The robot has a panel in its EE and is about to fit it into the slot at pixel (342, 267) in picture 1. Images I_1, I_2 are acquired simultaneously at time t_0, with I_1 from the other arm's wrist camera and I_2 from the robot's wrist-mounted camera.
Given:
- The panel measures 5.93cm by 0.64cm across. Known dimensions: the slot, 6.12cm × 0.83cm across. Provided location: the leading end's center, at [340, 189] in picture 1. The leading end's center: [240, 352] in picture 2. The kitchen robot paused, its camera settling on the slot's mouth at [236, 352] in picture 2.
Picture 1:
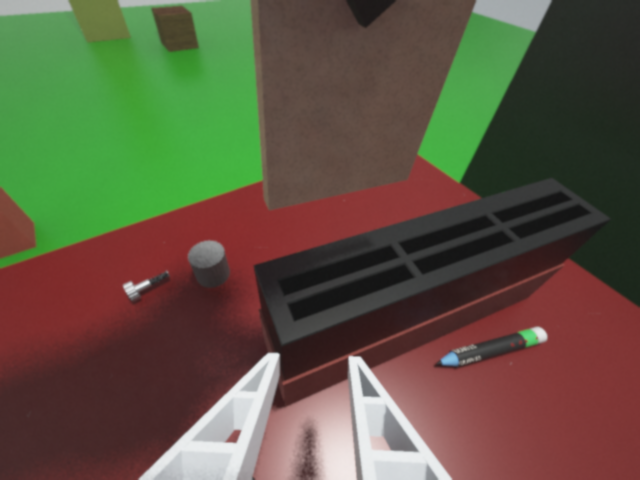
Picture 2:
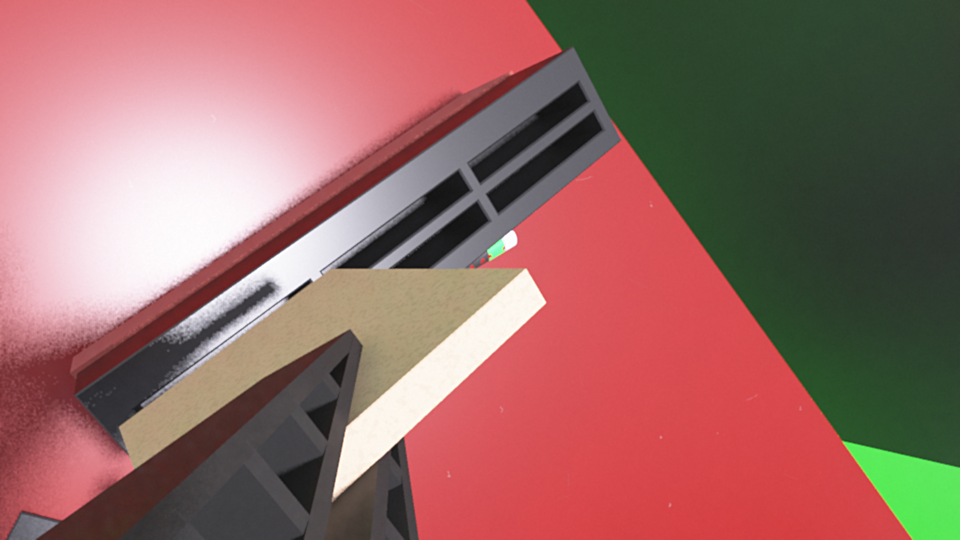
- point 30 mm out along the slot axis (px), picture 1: [350, 224]
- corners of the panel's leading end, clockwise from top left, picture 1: [263, 199], [399, 171], [407, 180], [269, 210]
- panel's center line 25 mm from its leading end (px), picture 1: [350, 129]
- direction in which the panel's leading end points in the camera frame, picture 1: [-0.09, 0.65, 0.76]
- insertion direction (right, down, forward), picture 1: [-0.06, 0.66, 0.75]
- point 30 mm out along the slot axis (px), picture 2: [257, 364]
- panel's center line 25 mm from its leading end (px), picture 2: [267, 364]
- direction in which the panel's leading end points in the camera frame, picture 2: [-0.52, 0.00, 0.85]
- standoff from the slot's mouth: 43.1 mm
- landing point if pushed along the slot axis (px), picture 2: [212, 336]
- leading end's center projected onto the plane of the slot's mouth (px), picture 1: [330, 257]

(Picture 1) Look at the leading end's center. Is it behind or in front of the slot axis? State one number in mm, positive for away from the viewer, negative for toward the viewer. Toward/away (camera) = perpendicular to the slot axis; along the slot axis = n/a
5.3

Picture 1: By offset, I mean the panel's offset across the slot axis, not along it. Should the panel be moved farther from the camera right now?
No

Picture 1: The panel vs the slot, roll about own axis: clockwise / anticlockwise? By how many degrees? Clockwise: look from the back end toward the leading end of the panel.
0.0°

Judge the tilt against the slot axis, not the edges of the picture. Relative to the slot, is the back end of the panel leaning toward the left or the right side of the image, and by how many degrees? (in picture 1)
Toward the right side, 1.8 degrees
